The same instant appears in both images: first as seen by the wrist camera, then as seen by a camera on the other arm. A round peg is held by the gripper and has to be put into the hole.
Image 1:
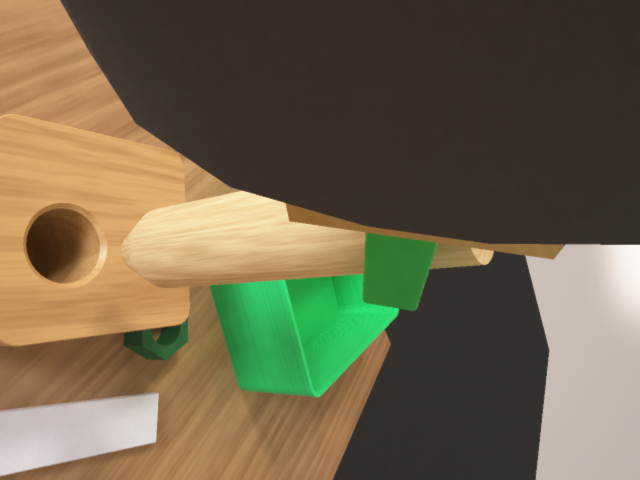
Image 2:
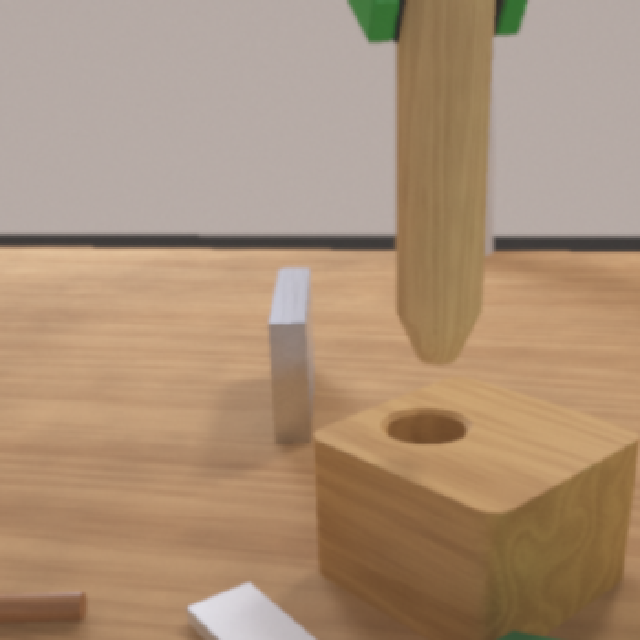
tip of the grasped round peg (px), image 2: [437, 357]
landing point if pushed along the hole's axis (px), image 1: [90, 258]
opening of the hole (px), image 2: [426, 425]
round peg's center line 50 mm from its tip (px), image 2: [440, 213]
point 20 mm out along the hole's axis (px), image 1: [97, 240]
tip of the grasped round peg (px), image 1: [136, 252]
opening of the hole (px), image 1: [68, 245]
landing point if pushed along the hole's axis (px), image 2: [435, 436]
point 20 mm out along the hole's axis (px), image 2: [427, 375]
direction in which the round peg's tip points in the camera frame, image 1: [-0.83, 0.10, 0.55]
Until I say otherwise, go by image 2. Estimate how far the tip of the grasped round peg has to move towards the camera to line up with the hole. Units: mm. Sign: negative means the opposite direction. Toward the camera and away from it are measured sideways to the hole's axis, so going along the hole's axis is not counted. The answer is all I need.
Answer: -10.3
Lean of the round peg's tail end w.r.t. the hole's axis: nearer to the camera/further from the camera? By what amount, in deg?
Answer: 0.0°
